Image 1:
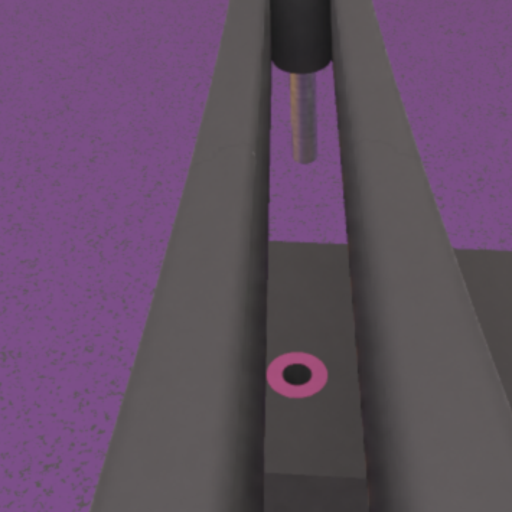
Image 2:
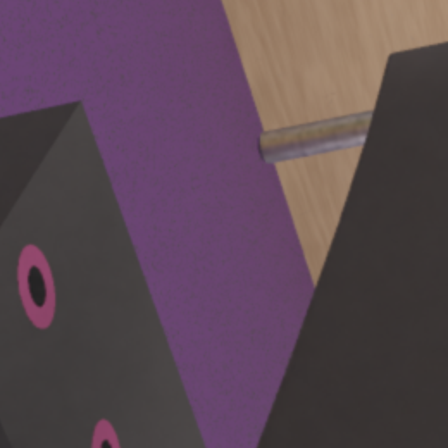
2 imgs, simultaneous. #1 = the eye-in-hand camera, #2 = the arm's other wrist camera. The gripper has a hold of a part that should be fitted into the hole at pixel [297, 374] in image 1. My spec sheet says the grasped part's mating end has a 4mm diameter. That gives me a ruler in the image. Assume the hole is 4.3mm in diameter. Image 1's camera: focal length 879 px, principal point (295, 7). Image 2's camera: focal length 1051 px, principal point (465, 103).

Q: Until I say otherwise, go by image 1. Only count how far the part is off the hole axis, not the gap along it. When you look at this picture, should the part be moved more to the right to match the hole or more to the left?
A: left

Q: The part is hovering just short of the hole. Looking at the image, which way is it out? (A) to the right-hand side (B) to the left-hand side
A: A

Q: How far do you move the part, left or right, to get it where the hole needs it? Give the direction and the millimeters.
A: 0.9 mm left

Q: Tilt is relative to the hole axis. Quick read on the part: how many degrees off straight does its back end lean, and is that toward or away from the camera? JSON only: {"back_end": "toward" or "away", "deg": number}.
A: {"back_end": "toward", "deg": 6}

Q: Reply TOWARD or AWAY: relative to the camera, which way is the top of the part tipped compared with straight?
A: TOWARD

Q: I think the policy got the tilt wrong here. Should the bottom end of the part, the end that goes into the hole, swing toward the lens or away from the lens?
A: toward

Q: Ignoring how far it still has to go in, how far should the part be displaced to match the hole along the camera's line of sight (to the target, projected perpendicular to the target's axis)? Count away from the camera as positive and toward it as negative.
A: -22.4 mm

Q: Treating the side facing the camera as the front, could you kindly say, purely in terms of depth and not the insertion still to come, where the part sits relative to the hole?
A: Behind it

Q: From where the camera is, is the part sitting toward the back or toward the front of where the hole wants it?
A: back

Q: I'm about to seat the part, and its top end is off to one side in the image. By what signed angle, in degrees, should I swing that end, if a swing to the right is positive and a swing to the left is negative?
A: 2°

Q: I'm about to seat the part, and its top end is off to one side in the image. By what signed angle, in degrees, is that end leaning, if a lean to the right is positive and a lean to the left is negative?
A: -2°

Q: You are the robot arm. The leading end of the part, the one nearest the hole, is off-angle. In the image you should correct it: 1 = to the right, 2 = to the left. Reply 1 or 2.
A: 2
